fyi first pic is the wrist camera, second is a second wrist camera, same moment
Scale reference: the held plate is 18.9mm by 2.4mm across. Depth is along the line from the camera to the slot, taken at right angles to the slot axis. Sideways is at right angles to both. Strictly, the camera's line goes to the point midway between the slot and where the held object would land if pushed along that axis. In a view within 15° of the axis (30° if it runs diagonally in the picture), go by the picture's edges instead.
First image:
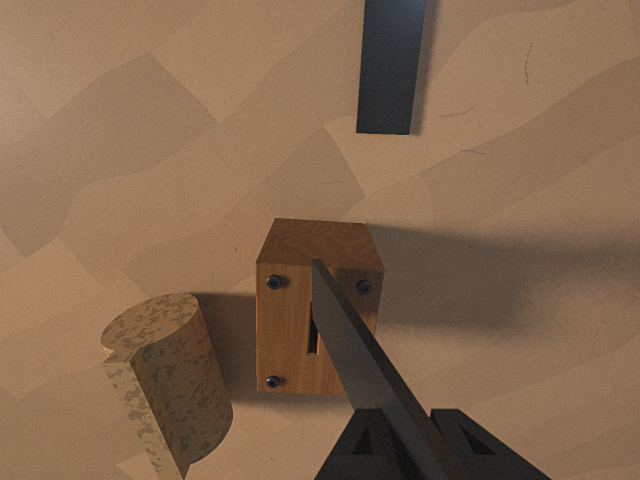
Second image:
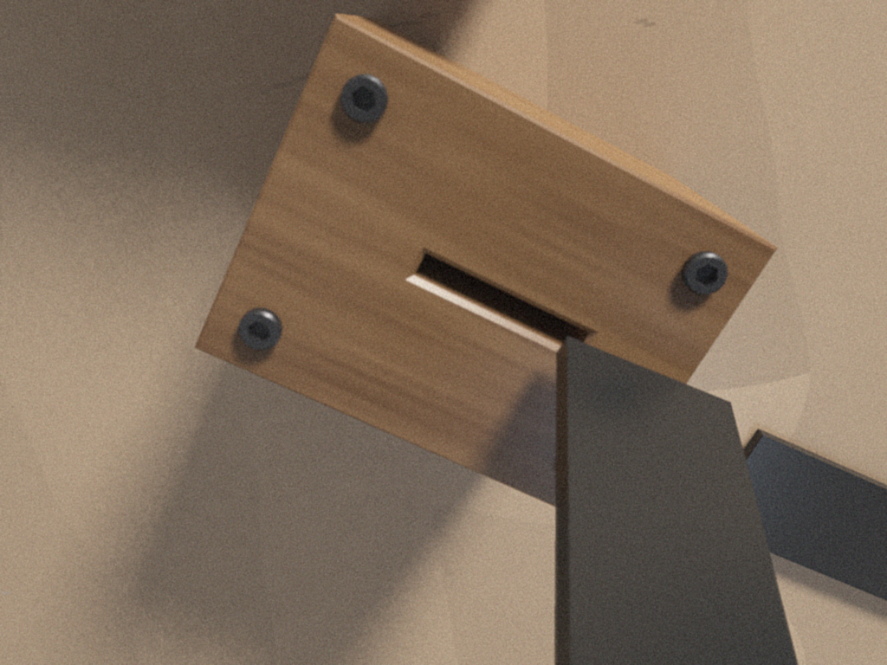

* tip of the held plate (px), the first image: x=315, y=288
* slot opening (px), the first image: x=314, y=329
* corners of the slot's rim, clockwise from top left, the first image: x=311, y=303, x=320, y=303, x=316, y=354, x=308, y=354
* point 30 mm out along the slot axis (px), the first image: x=311, y=422
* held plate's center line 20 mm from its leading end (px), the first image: x=340, y=334
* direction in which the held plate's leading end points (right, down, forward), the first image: [-0.30, -0.34, 0.89]
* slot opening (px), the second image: x=503, y=306
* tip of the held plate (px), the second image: x=644, y=376
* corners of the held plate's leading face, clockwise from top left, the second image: x=567, y=334, x=730, y=400, x=717, y=415, x=556, y=351
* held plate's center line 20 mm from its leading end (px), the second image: x=664, y=531
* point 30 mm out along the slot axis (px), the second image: x=532, y=453
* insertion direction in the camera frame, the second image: [0.00, -0.35, 0.94]
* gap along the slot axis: 2.3 mm
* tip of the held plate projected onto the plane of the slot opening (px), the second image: x=639, y=367
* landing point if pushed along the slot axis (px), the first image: x=315, y=284
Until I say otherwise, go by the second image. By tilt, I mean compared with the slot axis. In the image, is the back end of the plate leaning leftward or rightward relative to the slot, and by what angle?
Leftward, 12°
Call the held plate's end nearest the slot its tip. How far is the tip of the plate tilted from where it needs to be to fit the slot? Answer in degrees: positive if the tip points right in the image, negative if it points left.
+12°
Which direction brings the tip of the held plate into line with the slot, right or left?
left
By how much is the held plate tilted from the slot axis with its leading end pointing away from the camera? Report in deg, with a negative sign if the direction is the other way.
-12
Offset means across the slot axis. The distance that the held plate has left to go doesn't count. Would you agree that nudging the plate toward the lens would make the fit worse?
No
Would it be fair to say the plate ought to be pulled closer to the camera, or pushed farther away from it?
pulled
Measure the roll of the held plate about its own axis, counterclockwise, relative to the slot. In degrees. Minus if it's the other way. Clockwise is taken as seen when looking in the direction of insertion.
4
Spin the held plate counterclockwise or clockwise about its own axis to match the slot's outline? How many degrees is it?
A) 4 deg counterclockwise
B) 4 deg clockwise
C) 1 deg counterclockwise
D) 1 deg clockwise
B
